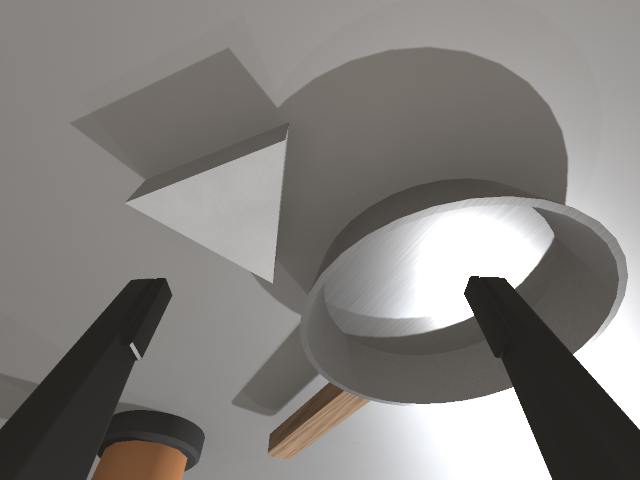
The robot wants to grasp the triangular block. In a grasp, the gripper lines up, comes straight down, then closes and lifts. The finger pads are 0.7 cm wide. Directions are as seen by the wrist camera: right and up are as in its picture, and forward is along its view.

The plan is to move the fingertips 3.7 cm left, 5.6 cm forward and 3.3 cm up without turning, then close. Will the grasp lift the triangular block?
No

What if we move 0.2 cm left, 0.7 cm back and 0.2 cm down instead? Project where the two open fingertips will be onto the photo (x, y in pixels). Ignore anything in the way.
(149, 298) and (470, 296)

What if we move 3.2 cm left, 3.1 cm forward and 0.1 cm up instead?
(120, 270) and (338, 269)

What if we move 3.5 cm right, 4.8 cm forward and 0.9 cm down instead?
(309, 290) and (499, 289)

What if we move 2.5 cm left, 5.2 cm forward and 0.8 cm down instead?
(165, 286) and (351, 285)

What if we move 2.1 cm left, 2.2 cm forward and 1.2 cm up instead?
(137, 239) and (374, 238)

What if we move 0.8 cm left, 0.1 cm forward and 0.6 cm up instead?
(141, 264) and (434, 263)
